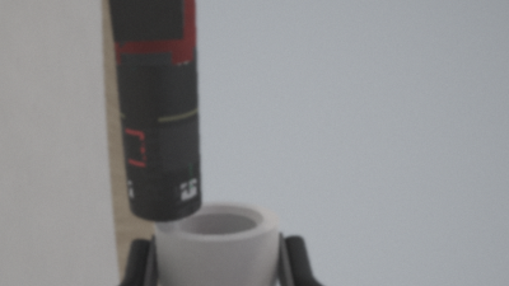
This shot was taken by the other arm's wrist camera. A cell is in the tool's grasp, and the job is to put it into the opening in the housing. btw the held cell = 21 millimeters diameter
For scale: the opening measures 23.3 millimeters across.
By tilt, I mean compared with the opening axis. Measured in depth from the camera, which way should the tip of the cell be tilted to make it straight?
Toward the camera

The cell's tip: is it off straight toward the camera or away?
Away, by 12°.

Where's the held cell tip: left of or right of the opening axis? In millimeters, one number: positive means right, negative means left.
-14.5

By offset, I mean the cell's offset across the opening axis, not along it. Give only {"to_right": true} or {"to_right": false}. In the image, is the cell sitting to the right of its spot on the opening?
{"to_right": false}
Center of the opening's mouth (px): (216, 218)
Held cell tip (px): (165, 204)
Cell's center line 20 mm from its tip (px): (161, 139)
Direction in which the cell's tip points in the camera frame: [0.02, 0.89, 0.46]
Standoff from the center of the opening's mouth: 4.6 mm
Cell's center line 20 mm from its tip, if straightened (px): (162, 135)
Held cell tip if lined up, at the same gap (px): (216, 203)
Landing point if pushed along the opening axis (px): (166, 220)
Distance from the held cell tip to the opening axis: 14.5 mm
